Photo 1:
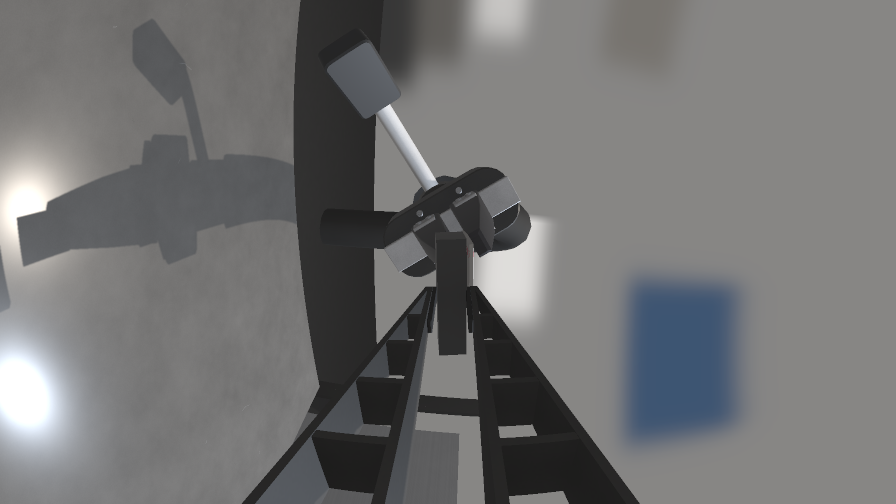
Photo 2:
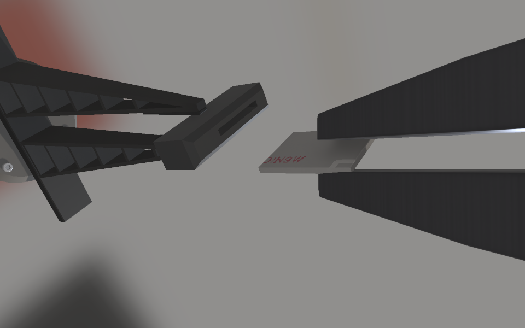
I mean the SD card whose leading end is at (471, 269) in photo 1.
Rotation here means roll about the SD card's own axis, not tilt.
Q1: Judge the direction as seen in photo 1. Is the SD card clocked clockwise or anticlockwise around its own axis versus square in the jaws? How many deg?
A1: Clockwise, 29.8°
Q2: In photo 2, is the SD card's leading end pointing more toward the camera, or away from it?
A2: Away
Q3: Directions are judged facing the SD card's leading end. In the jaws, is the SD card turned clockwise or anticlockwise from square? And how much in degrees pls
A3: Clockwise, 29.8°
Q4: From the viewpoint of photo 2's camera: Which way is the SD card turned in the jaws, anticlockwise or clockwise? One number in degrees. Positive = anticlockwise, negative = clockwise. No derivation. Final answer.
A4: 29.8
